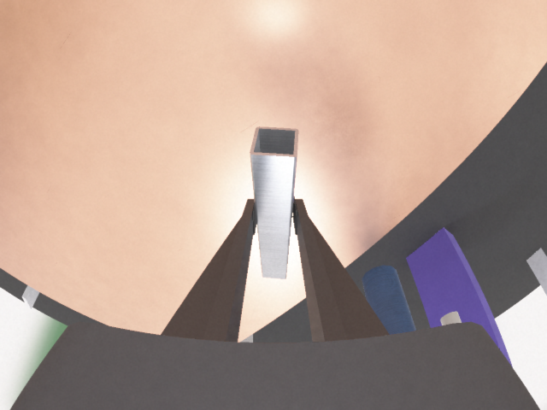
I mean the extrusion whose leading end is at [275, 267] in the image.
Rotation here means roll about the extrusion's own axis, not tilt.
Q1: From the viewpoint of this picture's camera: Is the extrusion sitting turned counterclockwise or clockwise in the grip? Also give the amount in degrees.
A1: 5 degrees clockwise
